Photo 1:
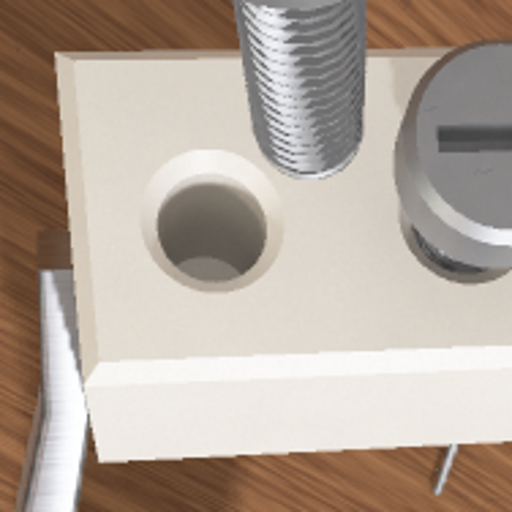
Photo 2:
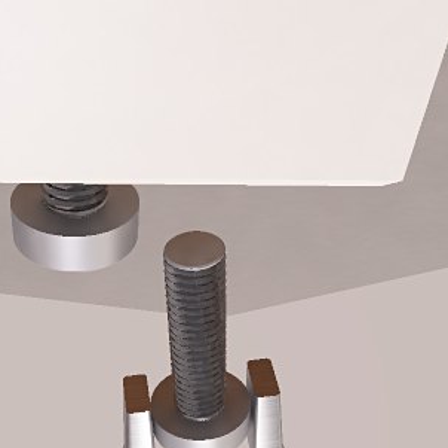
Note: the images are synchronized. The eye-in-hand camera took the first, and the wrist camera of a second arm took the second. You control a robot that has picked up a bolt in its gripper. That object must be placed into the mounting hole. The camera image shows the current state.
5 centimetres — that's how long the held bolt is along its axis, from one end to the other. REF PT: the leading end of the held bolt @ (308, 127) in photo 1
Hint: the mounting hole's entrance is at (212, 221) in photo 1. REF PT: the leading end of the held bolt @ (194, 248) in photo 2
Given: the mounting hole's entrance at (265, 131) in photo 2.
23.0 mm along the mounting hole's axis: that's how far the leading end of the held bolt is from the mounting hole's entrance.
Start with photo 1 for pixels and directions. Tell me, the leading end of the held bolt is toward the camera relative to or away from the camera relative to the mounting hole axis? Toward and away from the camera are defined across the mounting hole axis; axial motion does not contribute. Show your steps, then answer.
Photo 1: leading end at (308, 127), mounting hole at (212, 221)
Photo 2: leading end at (194, 248), mounting hole at (265, 131)
Let g be the gap along the axis, d the offset away from photo 1's camera, and s the offset to the right in photo 1
s ≈ 9.1 mm
In photo 1 it looks 10.4 mm out along the axis: 0.37 g + 0.93 d - 0.06 s = 10.4
In photo 2 it looks 21.4 mm out along the axis: 0.9 g - 0.4 d + 0.19 s = 21.4
Solving: g = 23.0 mm, d = 2.6 mm
Answer: away
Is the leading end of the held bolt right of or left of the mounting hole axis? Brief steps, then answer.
Leading end at (308, 127), mounting hole at (212, 221)
Gap along the axis ≈ 23.0 mm
Pushed straight in, it lands at (290, 214)
Its miss has a component of 75.8 px right
Scale that way ≈ 8.34 px/mm
Offset = 75.8 / 8.34 = 9.1 mm
Answer: right
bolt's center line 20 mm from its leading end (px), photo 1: (301, 23)
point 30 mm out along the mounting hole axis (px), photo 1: (222, 101)
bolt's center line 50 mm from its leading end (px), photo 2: (200, 424)
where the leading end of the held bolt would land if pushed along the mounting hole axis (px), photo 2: (207, 129)
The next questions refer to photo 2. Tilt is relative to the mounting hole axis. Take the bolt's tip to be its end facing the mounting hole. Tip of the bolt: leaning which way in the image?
Left
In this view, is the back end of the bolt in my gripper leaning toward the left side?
No
